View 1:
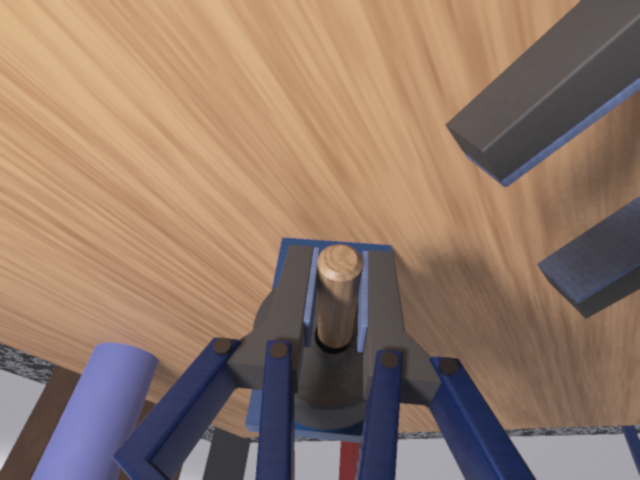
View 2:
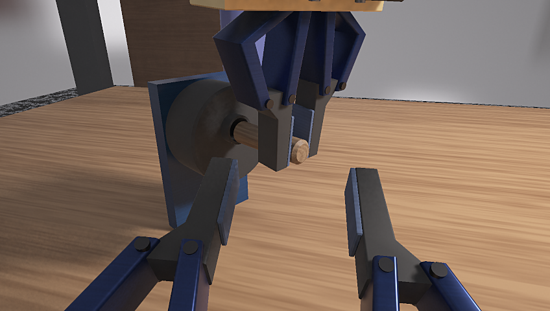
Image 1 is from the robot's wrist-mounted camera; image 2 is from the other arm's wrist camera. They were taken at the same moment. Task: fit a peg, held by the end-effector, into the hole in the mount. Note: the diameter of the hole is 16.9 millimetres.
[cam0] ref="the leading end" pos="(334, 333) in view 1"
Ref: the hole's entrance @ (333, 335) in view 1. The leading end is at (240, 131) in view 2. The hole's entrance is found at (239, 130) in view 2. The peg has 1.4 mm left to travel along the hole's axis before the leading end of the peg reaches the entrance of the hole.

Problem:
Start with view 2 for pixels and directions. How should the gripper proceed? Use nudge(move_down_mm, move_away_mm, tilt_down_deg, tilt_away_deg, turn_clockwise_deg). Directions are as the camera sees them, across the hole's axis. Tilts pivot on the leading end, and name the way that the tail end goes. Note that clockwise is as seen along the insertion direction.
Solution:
nudge(-0.7, 0.3, 0, 0, 0)
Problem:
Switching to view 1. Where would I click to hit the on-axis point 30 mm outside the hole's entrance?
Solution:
(335, 301)
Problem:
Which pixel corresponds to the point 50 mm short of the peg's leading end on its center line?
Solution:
(339, 268)
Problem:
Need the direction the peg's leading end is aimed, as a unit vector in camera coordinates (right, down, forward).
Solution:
[0.00, 0.63, 0.78]
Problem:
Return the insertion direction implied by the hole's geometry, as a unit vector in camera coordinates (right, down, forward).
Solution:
[0.00, 0.63, 0.78]
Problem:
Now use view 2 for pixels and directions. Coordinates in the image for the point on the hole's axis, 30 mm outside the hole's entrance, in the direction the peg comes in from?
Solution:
(270, 140)
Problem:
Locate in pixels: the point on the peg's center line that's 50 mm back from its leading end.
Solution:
(295, 150)
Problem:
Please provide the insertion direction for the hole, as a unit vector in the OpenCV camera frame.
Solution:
[-0.70, -0.27, 0.66]
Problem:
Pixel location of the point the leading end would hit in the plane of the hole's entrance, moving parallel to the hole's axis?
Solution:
(239, 130)
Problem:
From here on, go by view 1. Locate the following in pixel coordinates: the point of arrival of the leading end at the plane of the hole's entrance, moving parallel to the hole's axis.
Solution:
(334, 334)
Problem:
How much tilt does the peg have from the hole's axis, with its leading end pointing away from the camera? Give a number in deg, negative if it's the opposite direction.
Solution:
0
